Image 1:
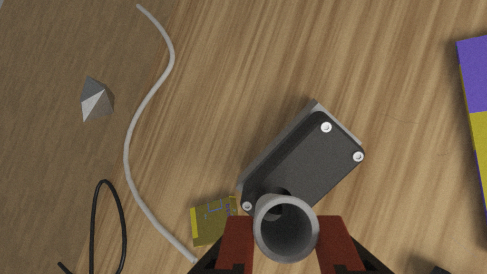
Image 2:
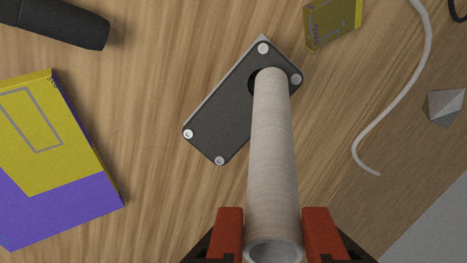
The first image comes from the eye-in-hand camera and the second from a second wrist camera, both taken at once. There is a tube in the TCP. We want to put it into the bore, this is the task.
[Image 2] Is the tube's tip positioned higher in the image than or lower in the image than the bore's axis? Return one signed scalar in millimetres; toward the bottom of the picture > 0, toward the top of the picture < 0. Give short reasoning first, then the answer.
Tip at [271, 82], bore at [263, 84]
Gap along the axis ≈ 7.1 mm
Pushed straight in, it lands at [270, 80]
Its miss has a component of 3.7 px toward the top of the picture
Scale that way ≈ 1.62 px/mm
Offset = 3.7 / 1.62 = 2.3 mm
=> -2.3
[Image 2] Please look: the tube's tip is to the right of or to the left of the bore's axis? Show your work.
Tip at [271, 82], bore at [263, 84]
Gap along the axis ≈ 7.1 mm
Pushed straight in, it lands at [270, 80]
Its miss has a component of 7.2 px to the right
Scale that way ≈ 1.61 px/mm
Offset = 7.2 / 1.61 = 4.5 mm
=> Right
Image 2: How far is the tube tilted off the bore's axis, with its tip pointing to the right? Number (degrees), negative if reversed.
1
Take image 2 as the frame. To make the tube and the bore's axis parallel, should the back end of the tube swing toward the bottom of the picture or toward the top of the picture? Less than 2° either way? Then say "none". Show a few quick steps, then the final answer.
Tip at [271, 82]
50 mm back along its center line: [271, 135]
If it were straight, that would be at [276, 92]
The difference has a component of 44.5 px toward the bottom of the picture
At about 2.16 px/mm, that's 44.5 / 2.16 = 20.6 mm
Its back end leans asin(20.6 / 50) = 24° that way, so its tip points toward the top of the picture
=> Up
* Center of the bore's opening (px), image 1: [277, 201]
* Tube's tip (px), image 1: [270, 209]
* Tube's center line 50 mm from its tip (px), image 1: [274, 214]
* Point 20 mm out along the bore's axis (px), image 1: [278, 216]
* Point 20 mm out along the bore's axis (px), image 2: [264, 88]
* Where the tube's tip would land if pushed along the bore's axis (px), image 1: [270, 203]
